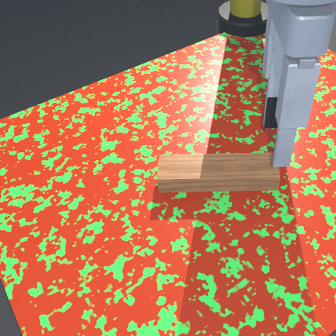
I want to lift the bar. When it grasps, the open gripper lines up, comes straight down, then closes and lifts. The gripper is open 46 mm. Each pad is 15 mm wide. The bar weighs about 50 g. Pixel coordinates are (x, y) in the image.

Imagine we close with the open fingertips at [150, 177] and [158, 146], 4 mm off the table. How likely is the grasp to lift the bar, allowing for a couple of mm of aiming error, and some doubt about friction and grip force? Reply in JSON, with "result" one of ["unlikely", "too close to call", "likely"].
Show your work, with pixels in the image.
Way in: clear.
Between the pads: nothing. They close 1 mm to the side of it.
Answer: {"result": "unlikely"}
